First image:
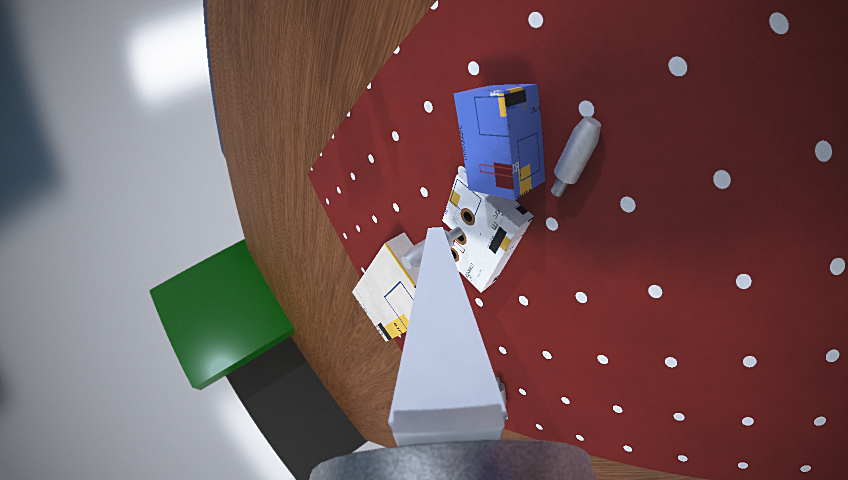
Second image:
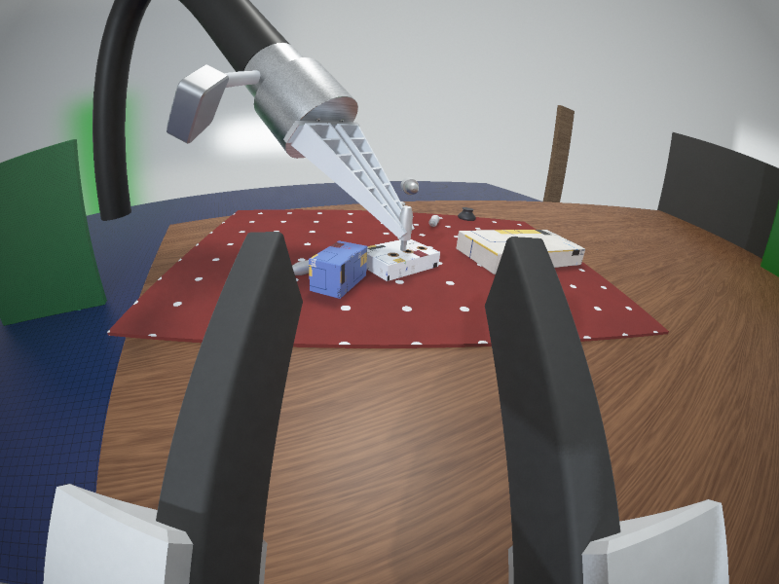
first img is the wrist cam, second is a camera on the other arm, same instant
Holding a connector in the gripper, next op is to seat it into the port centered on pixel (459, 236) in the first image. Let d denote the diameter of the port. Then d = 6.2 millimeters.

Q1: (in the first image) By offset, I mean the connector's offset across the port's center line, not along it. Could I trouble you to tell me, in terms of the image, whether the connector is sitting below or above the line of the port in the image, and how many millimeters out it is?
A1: Above, 3 mm
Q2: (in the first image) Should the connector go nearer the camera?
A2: No
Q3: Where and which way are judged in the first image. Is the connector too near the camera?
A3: Yes
